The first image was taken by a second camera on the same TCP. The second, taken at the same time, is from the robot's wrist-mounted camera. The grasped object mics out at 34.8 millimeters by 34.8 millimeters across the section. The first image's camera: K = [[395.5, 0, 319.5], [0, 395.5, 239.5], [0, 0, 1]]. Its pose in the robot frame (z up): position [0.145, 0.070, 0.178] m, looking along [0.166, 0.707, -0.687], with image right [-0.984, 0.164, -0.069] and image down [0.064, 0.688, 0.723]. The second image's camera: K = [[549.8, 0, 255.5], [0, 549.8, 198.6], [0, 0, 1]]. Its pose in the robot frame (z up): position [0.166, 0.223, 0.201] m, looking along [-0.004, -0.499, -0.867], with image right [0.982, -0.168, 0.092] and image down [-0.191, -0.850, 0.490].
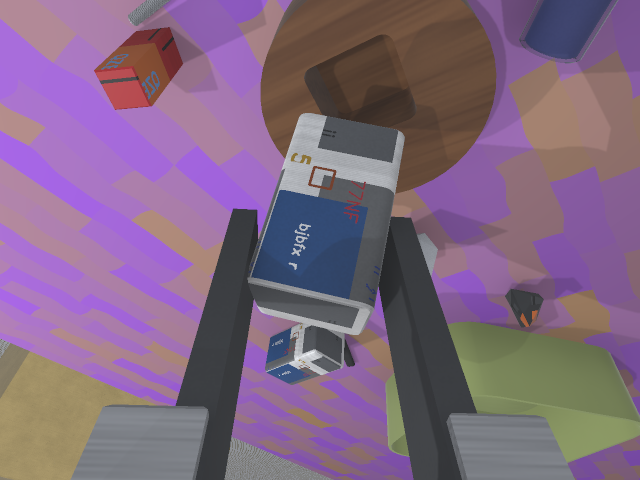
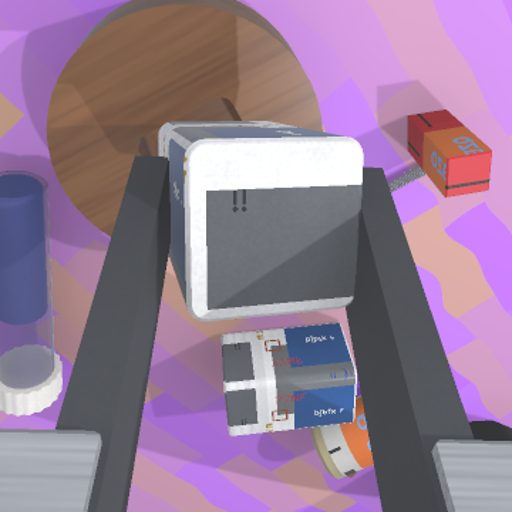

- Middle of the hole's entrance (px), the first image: (361, 94)
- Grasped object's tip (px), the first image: (348, 153)
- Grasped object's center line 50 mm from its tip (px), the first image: (315, 284)
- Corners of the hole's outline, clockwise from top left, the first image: (300, 72), (389, 29), (419, 115), (339, 146)
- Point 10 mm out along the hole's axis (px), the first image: (361, 107)
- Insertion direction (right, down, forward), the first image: [0.07, -0.72, 0.69]
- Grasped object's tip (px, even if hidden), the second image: (219, 181)
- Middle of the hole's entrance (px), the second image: (205, 160)
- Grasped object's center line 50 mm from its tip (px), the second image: (265, 220)
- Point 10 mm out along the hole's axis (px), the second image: (205, 173)
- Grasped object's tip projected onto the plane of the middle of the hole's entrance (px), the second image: (216, 140)
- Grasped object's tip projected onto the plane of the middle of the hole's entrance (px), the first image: (349, 111)
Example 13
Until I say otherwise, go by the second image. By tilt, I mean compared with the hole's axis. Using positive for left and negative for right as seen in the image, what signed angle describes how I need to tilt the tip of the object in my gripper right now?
-9°
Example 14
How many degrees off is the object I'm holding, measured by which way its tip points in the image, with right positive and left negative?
-9°
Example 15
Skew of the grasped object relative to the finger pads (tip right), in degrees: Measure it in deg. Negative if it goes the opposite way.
-12
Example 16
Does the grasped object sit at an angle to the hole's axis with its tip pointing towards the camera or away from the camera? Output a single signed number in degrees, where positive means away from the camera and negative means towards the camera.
18
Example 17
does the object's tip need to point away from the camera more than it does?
no
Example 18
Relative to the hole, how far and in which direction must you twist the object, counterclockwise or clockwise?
Twist it 30° counterclockwise.
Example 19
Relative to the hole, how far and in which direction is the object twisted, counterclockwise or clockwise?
It's twisted 30° clockwise.
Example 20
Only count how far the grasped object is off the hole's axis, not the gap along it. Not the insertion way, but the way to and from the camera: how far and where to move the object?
7.2 mm farther from the camera
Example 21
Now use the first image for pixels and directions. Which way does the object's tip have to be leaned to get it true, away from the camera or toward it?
Away
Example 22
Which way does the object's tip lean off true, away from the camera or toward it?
Toward
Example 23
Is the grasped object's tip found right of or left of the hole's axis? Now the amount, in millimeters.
Left, 4.6 mm
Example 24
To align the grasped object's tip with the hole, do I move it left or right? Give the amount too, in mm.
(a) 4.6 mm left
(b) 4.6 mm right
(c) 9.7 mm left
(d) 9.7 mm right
b
